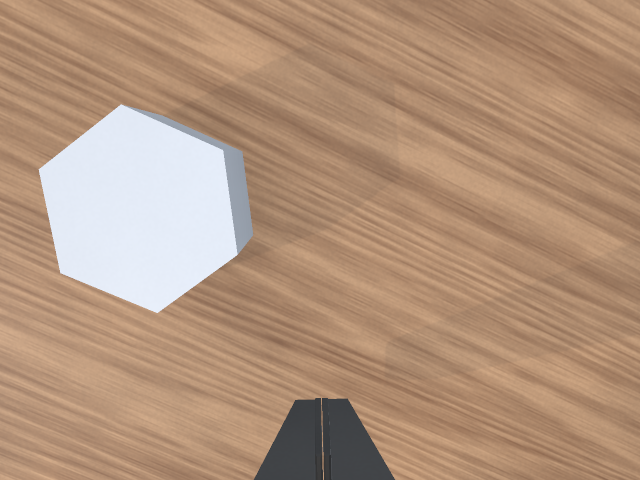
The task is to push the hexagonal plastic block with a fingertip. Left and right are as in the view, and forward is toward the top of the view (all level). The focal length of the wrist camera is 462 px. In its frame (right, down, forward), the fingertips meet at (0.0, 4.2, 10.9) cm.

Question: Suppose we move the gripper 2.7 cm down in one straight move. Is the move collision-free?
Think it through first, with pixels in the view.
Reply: Path of the gripper's tip: (321, 417) to (320, 366)
Height above the table: 1.4 cm to -1.3 cm
After 1.6 cm, a finger hits the table at (322, 369).
Answer: No.
